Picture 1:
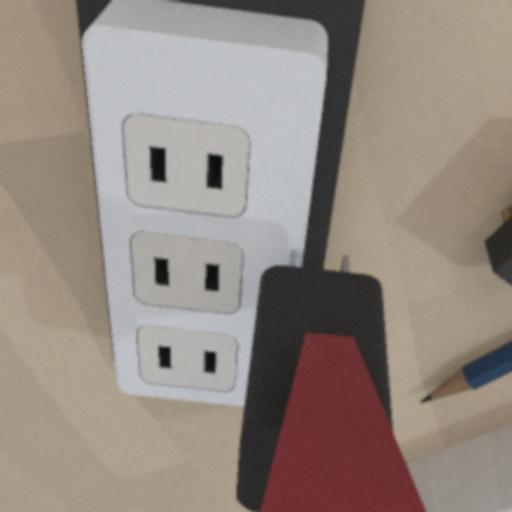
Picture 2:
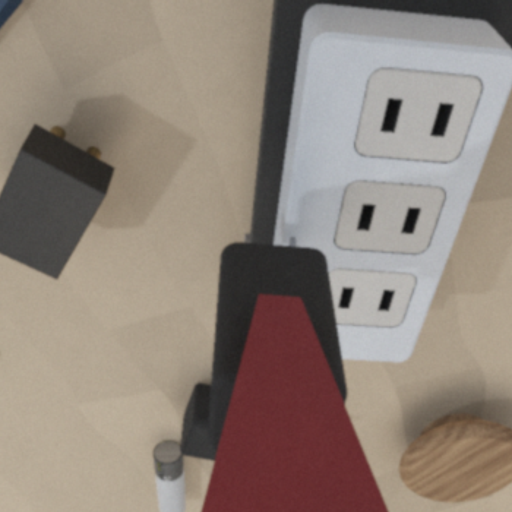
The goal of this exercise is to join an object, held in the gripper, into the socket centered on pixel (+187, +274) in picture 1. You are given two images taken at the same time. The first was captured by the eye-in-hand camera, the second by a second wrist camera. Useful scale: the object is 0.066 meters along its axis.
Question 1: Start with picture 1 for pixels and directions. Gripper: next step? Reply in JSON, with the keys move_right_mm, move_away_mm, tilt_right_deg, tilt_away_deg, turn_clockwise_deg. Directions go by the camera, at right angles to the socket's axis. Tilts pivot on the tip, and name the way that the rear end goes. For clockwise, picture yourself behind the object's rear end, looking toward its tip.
{"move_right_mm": -31.5, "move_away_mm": 12.2, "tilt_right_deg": -1, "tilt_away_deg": -2, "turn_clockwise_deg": 0}
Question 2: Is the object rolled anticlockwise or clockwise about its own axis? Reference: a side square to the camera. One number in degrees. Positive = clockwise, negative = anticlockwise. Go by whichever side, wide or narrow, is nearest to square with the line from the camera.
+5.7
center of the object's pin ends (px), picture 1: [318, 261]
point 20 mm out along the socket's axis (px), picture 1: [173, 323]
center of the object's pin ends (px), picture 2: [269, 243]
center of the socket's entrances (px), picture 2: [388, 219]
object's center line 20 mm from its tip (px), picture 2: [270, 286]
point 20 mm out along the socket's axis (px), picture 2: [401, 262]
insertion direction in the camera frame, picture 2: [-0.02, -0.69, 0.72]
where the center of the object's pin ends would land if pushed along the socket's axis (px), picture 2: [268, 240]
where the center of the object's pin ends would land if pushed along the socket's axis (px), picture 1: [318, 257]
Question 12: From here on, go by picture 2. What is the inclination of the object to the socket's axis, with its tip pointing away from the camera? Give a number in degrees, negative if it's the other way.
+2.3
